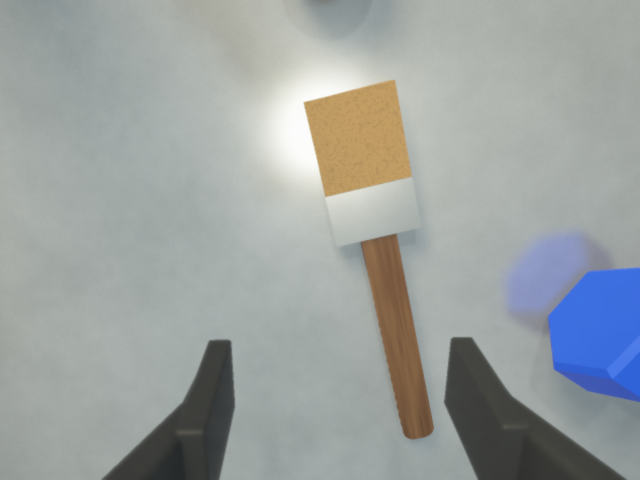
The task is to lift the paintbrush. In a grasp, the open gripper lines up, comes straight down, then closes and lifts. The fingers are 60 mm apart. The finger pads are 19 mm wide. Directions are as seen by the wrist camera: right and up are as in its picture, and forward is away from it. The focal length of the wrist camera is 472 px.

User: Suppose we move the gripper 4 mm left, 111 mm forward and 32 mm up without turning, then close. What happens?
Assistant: A finger hits the paintbrush on the way in.

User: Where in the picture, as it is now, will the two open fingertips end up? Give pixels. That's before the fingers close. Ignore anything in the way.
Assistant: [265, 250] and [381, 249]
